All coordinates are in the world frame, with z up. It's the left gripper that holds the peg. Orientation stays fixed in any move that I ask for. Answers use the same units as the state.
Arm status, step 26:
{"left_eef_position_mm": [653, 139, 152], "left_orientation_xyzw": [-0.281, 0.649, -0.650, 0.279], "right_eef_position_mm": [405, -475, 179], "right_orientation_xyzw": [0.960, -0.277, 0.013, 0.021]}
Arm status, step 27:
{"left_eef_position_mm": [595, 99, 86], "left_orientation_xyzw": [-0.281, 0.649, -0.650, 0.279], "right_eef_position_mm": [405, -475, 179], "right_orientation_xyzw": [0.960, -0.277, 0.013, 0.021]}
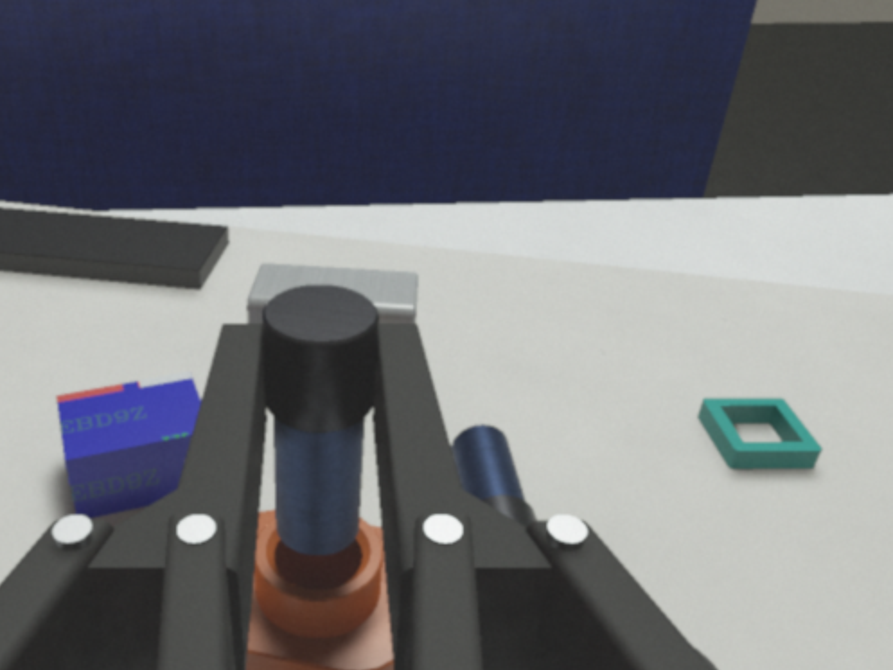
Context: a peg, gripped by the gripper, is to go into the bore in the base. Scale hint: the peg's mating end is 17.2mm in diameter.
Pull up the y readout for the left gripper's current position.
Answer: 99 mm

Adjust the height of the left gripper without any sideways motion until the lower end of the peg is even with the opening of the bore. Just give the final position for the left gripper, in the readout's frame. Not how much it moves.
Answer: [595, 99, 77]
